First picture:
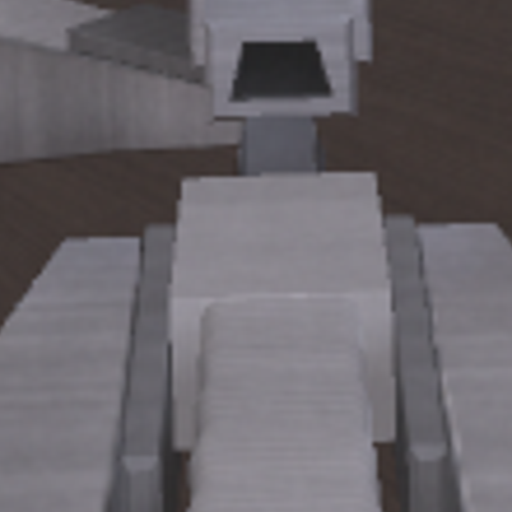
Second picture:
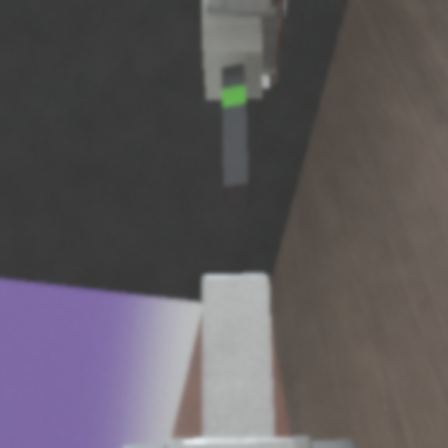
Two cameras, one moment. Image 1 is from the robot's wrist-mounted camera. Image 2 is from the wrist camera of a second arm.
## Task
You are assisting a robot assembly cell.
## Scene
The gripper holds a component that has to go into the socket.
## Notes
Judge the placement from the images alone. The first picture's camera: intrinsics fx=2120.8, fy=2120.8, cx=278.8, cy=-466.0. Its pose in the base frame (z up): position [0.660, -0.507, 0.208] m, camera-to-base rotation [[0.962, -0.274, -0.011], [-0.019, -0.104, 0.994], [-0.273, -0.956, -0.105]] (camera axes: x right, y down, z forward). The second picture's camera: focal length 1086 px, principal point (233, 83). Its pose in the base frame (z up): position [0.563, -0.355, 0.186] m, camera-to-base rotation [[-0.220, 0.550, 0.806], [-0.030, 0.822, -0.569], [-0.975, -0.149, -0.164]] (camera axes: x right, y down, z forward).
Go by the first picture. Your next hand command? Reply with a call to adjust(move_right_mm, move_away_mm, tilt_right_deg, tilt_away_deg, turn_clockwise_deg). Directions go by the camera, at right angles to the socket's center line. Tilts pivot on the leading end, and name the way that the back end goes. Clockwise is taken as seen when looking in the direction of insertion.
adjust(0.1, -0.2, 0, 0, 0)
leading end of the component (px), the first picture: (279, 135)
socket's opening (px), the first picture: (280, 70)
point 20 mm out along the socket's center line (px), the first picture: (282, 208)
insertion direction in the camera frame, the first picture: [-0.01, -0.06, 1.00]
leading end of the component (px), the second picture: (236, 194)
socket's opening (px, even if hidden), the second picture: (236, 292)
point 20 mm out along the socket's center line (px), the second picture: (232, 103)
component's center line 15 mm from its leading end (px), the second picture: (233, 63)
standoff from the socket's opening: 9.8 mm
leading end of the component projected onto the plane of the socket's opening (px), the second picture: (238, 291)
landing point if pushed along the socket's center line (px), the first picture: (278, 74)
